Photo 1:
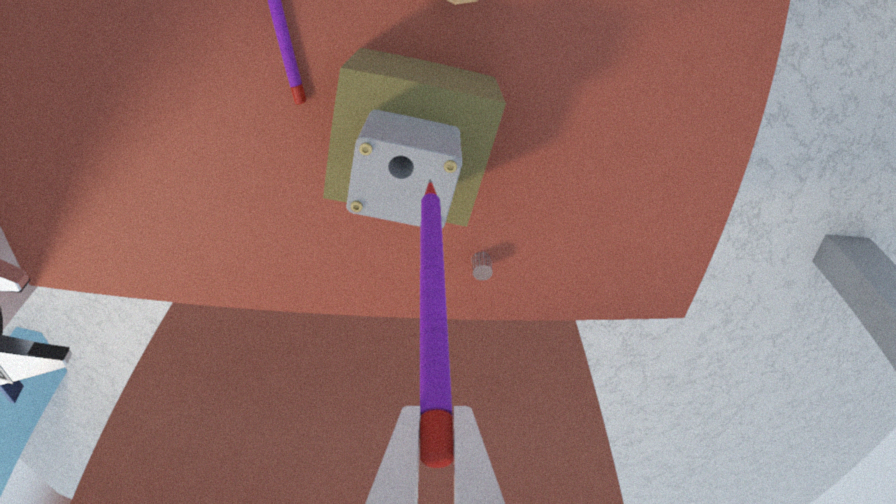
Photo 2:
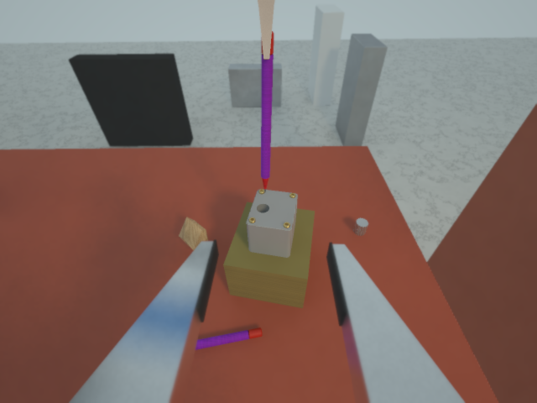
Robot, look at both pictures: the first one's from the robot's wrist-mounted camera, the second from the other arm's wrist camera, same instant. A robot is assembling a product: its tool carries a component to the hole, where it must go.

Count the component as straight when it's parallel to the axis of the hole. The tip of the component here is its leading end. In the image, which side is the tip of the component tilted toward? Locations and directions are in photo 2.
Left
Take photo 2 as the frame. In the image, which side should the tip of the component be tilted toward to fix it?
Right
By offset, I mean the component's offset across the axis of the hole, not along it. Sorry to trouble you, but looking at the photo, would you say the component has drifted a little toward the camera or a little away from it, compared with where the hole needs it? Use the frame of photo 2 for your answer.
away
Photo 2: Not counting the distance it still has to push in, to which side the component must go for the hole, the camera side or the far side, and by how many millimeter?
To the camera side, 15 mm.
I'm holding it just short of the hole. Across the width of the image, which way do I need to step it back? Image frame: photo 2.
To the left.
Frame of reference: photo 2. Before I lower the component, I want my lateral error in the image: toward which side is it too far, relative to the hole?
The right.
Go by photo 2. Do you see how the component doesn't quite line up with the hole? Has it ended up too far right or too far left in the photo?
It's ended up too far right.
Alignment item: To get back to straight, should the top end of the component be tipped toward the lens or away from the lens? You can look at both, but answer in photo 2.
The top end should be tipped 2° toward the lens.
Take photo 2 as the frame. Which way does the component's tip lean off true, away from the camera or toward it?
Toward
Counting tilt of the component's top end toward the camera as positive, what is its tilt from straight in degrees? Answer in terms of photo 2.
-2°
